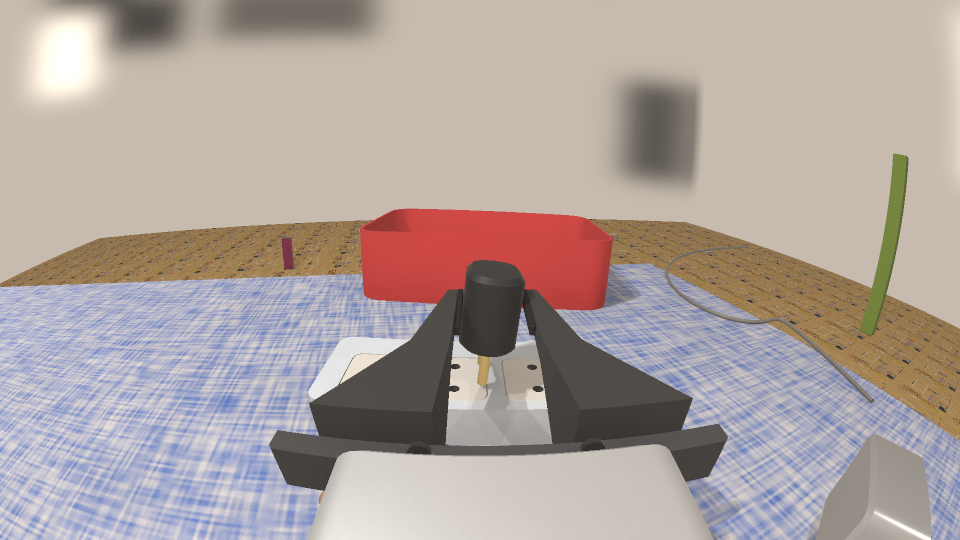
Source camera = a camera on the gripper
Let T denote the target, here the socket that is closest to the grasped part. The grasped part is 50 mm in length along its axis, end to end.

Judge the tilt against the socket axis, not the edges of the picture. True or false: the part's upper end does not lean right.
false
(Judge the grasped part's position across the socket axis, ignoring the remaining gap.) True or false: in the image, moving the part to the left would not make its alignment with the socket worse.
True
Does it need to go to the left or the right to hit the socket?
left
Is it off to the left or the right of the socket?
right
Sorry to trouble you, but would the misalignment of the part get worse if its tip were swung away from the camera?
No
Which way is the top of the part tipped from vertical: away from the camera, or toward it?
away
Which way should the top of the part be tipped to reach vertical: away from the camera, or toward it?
toward
